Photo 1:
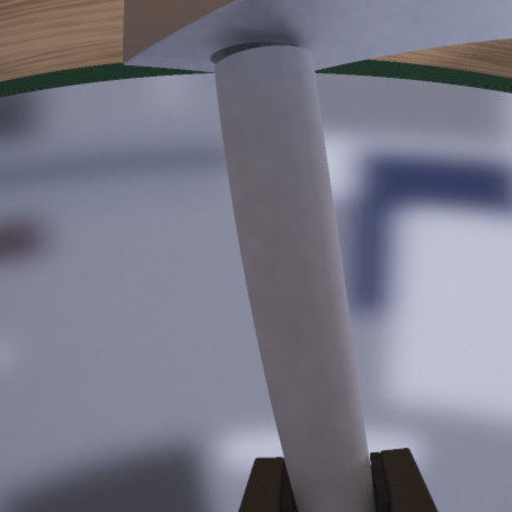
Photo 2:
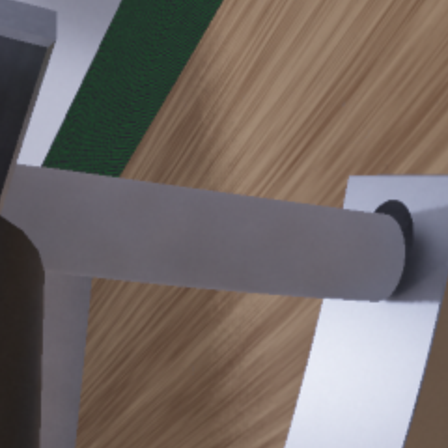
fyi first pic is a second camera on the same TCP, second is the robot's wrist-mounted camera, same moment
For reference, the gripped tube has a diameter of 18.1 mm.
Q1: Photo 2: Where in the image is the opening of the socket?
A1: [386, 242]

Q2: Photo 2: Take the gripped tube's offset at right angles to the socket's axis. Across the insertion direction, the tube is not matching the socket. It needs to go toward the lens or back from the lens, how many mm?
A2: Back from the lens, 2 mm.

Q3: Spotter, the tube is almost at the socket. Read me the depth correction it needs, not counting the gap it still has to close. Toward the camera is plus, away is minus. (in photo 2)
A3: -2 mm

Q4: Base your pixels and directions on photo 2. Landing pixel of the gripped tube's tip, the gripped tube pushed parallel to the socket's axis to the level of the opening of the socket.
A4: [388, 260]

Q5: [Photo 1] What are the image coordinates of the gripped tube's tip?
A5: [263, 62]

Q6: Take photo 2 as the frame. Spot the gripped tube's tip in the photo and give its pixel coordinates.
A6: [378, 258]

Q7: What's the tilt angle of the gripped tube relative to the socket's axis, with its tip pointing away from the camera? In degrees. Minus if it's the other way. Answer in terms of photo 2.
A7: -1.2

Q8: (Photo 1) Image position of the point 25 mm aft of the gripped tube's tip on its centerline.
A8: [281, 195]

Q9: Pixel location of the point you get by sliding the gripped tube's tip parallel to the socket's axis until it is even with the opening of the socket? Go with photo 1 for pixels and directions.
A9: [262, 50]

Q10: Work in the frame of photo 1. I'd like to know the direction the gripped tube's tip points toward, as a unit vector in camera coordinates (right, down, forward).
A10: [-0.14, -0.97, -0.20]

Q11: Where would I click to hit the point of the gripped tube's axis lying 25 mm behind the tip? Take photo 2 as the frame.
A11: [272, 247]

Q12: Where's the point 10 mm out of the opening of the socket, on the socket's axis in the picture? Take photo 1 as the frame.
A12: [259, 105]

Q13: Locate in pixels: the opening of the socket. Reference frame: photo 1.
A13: [257, 56]

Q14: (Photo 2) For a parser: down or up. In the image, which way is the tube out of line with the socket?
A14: down

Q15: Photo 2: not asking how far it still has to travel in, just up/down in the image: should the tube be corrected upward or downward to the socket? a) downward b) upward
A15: b

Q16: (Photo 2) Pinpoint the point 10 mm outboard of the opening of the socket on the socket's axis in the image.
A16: [348, 233]

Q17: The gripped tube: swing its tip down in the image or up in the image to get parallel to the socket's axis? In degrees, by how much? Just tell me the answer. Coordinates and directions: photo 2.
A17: 5.0° down

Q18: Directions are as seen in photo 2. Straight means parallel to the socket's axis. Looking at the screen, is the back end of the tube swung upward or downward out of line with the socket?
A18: downward

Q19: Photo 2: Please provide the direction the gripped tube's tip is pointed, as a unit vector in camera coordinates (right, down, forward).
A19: [0.98, 0.14, 0.15]
